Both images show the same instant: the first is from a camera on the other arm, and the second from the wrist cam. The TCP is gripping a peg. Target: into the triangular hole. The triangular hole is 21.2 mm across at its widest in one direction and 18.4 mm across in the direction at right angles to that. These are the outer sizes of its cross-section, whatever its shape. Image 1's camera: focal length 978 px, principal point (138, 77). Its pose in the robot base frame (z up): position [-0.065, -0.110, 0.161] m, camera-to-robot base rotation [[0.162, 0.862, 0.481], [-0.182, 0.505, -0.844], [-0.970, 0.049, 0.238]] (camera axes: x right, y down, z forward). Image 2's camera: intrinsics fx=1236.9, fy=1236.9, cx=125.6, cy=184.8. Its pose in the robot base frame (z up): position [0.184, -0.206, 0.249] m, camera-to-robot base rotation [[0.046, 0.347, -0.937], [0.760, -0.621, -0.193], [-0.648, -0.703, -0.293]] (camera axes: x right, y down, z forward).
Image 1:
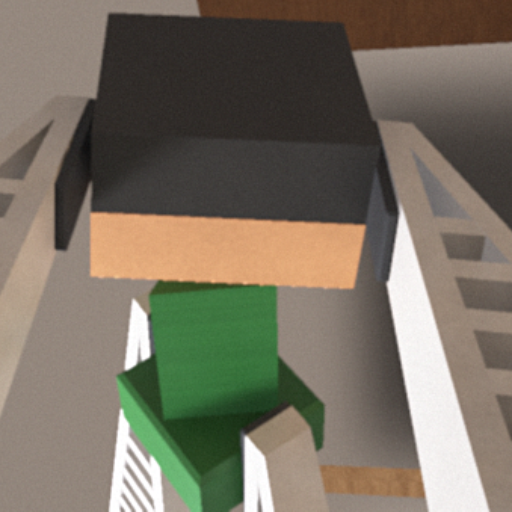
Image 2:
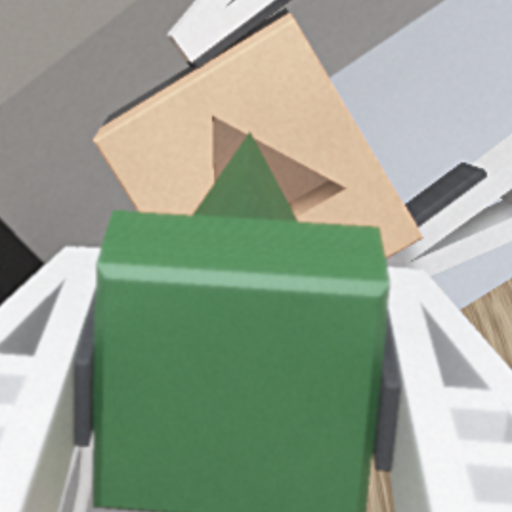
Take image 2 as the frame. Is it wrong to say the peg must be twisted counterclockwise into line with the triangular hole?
No
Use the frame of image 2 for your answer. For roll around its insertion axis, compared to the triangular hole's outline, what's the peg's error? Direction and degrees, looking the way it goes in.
Clockwise 34°
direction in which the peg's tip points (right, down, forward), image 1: [-0.09, -0.79, -0.60]
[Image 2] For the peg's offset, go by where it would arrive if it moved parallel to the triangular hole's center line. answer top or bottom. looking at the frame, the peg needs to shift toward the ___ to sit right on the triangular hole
top
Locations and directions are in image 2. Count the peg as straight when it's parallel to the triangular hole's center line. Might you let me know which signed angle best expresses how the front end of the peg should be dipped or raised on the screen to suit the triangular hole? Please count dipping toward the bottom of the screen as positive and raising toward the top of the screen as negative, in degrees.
+9°
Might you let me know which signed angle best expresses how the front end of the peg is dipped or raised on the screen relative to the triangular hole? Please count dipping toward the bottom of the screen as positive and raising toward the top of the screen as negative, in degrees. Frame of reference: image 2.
-9°
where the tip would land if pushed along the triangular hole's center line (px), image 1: (214, 200)
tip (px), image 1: (209, 261)
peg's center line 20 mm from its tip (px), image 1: (214, 341)
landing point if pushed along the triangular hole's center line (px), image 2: (243, 194)
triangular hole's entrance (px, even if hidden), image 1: (217, 209)
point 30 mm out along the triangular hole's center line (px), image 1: (205, 351)
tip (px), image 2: (245, 214)
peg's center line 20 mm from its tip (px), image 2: (241, 280)
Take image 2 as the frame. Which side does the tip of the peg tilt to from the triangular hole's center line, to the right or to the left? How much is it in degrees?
2° right
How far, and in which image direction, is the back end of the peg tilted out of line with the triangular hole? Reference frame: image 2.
2° to the left
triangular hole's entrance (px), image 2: (258, 189)
